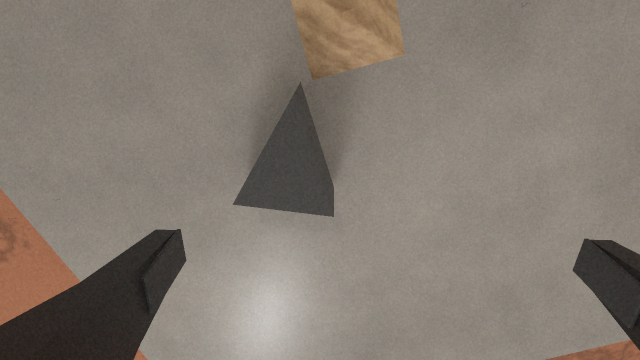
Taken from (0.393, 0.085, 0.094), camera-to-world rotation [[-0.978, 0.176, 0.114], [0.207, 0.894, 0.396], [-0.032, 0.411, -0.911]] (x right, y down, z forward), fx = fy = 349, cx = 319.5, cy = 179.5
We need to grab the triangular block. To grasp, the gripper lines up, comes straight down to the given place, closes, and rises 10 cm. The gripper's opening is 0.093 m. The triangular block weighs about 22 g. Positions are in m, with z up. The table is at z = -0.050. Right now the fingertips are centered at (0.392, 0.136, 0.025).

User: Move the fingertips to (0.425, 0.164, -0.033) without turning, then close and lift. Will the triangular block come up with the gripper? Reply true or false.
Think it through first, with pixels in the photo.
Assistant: Open fingertips: (190, 231) and (404, 236)
Their height above the table: 0.017 m
Way in: clear.
Between the pads: nothing. They close 0.011 m to the side of it.
Answer: false
